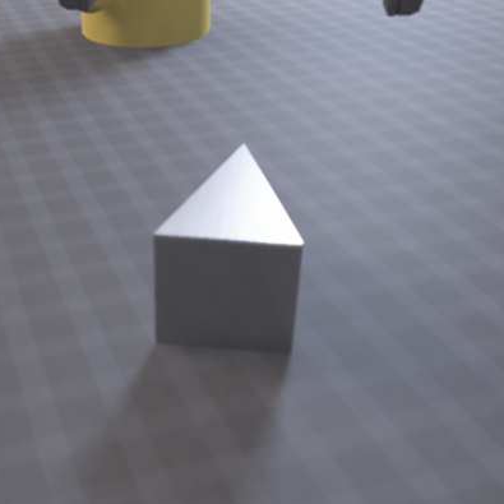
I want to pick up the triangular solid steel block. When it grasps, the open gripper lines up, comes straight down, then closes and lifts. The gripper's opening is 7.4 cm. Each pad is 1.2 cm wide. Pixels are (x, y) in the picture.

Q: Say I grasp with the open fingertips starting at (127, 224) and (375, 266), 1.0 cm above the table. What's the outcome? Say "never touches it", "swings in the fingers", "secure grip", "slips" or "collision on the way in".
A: secure grip
